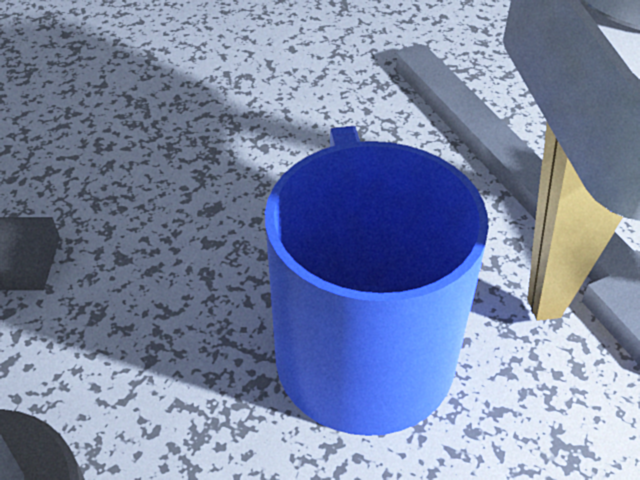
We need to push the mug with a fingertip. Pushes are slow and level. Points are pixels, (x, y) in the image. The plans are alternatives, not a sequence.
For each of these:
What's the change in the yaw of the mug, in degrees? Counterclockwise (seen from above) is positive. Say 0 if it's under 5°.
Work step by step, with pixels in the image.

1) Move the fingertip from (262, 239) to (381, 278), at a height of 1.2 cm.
Center of mass: (366, 291)
Looking along the push, its line passes 3.3 cm left of the center of mass.
Pushing on the left turns it clockwise.
Answer: -34

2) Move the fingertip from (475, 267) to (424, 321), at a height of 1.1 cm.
Center of mass: (366, 291)
Looking along the push, its line passes 1.9 cm left of the center of mass.
Pushing on the left turns it clockwise.
Answer: -18

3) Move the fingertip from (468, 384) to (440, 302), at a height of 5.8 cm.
Center of mass: (366, 291)
Looking along the push, its line passes 2.6 cm right of the center of mass.
Pushing on the right turns it counterclockwise.
Answer: 12

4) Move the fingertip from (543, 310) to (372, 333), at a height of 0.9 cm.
Center of mass: (366, 291)
Looking along the push, its line passes 0.1 cm left of the center of mass.
That leaves almost no lever to turn it.
Answer: 0

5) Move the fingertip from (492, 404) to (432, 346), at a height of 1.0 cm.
Center of mass: (366, 291)
Looking along the push, its line passes 2.0 cm right of the center of mass.
Pushing on the right turns it counterclockwise.
Answer: 11

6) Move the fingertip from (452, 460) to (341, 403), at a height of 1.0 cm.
Center of mass: (366, 291)
Looking along the push, its line passes 3.9 cm left of the center of mass.
Pushing on the left turns it clockwise.
Answer: -27

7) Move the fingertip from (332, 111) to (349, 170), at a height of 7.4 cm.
Center of mass: (366, 291)
Looking along the push, its line passes 0.1 cm right of the center of mass.
That leaves almost no lever to turn it.
Answer: 0

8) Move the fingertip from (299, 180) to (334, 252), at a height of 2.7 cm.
Center of mass: (366, 291)
Looking along the push, its line passes 0.1 cm right of the center of mass.
That leaves almost no lever to turn it.
Answer: 0
